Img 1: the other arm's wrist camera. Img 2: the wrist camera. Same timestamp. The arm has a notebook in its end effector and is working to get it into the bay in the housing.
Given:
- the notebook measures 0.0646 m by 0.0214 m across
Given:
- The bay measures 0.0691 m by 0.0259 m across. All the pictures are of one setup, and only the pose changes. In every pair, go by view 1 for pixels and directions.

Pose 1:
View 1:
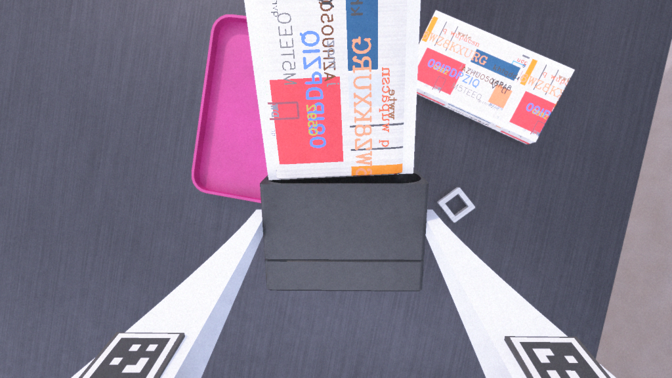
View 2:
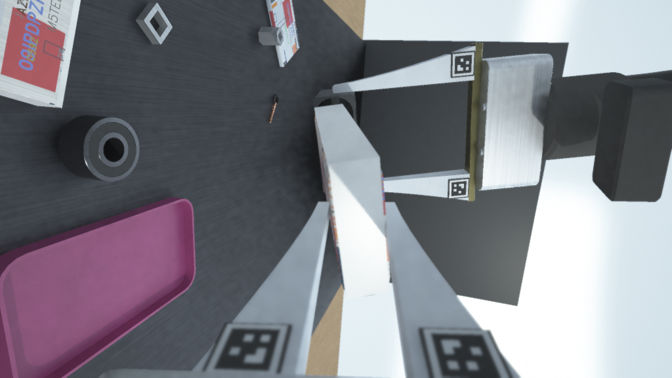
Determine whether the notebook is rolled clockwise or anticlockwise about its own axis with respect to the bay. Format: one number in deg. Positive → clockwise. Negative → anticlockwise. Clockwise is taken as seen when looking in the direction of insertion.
-1
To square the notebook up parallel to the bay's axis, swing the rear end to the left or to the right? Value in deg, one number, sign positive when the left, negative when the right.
-2
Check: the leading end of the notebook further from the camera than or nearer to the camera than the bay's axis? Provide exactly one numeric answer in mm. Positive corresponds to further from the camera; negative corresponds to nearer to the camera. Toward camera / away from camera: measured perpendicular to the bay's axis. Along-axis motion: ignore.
3
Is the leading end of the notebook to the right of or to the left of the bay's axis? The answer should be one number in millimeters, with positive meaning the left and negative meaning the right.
2
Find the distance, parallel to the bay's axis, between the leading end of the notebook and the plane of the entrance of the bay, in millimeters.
3 mm

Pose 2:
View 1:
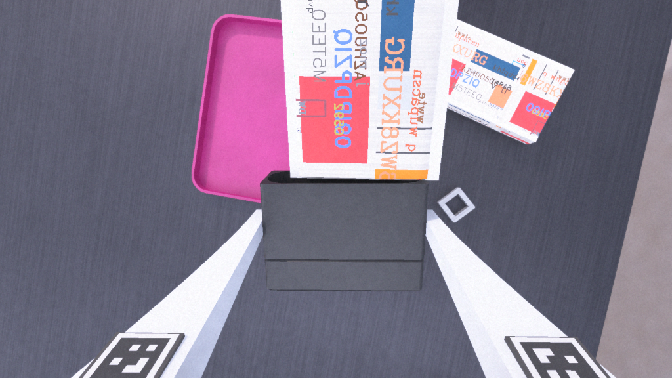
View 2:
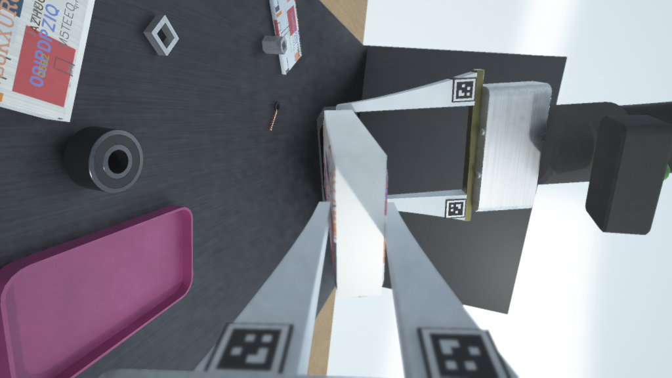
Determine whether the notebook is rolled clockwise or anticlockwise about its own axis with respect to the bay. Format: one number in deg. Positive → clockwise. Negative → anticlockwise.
3
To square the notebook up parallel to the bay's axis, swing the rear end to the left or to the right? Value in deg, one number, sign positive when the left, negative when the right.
1
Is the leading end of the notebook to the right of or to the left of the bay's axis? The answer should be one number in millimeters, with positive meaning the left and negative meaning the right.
-8
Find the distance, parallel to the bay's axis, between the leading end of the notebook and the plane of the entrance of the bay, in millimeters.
2 mm

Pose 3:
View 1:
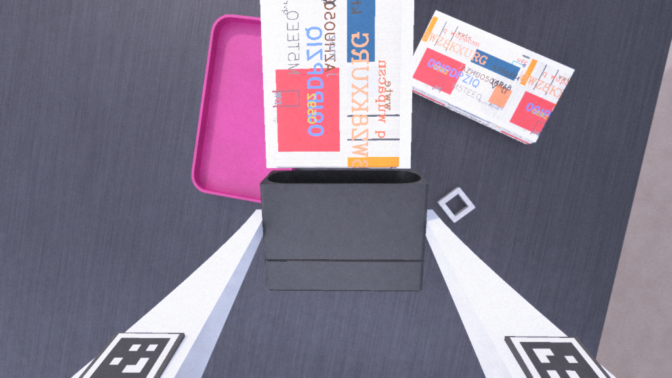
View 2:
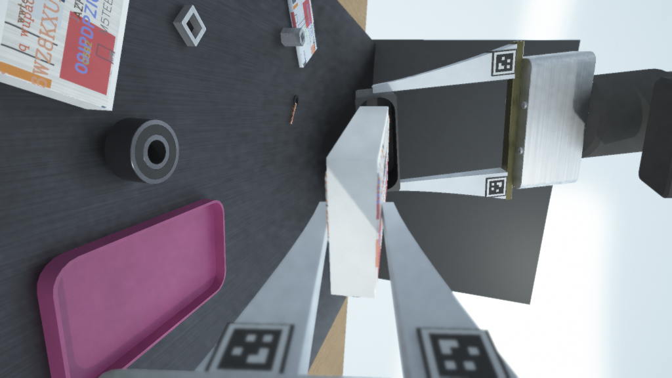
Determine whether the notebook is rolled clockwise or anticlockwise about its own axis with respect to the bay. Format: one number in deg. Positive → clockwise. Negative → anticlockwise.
5
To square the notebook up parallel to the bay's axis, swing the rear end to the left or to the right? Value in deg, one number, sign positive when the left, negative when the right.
0
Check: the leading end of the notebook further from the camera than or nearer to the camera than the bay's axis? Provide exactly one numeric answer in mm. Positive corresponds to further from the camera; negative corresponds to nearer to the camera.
4
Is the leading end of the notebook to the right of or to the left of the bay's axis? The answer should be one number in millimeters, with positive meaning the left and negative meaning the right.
3
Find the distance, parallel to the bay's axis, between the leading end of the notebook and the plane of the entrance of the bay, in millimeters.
4 mm

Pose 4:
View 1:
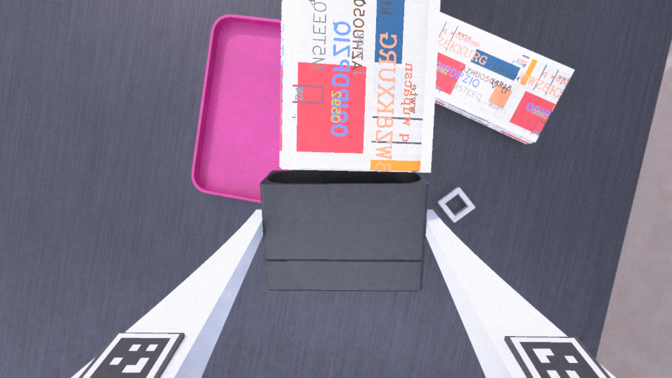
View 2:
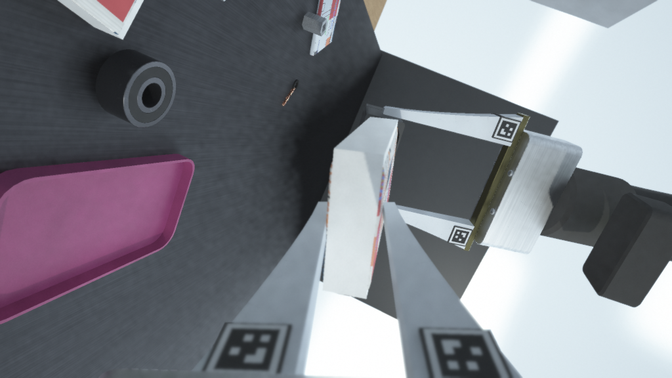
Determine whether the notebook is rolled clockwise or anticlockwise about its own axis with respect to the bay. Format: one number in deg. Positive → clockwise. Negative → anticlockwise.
-10
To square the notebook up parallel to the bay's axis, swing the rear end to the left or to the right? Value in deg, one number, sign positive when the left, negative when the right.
2
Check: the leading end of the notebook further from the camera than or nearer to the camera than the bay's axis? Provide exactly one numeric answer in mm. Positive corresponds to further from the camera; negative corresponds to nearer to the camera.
-4
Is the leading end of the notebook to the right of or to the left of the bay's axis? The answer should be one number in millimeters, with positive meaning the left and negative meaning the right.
-4
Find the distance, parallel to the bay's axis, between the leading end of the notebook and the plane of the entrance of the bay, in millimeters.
4 mm

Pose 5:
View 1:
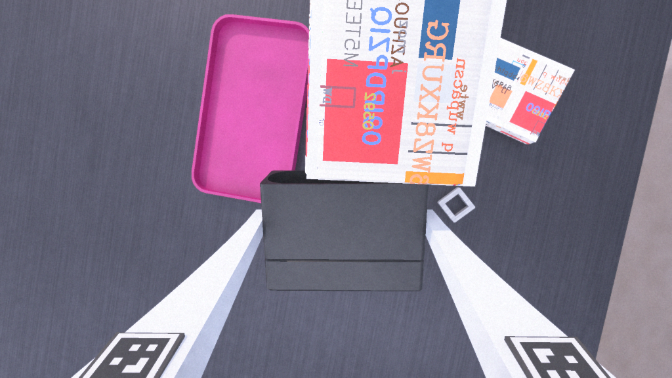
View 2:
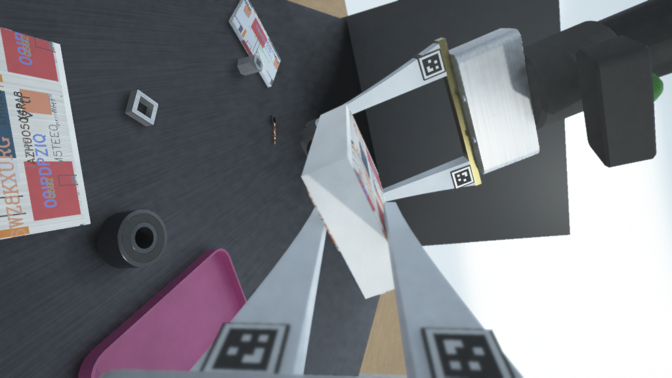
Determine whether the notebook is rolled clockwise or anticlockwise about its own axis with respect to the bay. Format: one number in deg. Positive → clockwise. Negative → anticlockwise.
-3
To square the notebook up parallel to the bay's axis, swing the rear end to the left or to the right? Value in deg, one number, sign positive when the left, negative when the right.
4
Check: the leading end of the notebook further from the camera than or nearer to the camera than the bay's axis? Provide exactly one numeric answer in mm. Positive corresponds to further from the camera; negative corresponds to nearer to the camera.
-18
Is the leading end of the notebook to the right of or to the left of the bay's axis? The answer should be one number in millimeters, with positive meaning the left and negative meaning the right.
-18
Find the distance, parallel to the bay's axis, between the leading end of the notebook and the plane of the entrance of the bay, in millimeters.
5 mm
